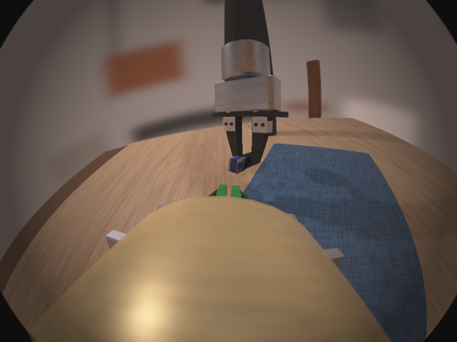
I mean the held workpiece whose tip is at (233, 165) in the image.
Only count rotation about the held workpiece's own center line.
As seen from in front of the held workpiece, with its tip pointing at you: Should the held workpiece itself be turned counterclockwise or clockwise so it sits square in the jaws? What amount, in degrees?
counterclockwise, 7°
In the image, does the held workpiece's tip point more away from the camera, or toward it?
toward
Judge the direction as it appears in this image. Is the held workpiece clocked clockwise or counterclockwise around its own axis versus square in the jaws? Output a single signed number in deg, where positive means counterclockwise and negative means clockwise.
-7
